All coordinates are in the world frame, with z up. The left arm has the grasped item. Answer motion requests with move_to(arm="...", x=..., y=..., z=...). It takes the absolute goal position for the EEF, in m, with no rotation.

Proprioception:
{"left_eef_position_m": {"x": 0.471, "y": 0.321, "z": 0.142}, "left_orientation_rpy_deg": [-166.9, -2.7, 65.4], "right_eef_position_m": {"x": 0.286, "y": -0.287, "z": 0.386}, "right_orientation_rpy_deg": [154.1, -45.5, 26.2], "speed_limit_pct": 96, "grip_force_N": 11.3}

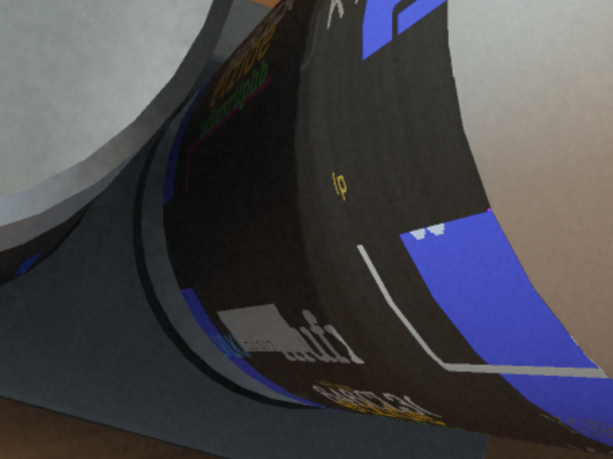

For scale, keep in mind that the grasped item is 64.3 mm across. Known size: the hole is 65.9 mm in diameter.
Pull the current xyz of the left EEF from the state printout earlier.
{"x": 0.471, "y": 0.321, "z": 0.142}
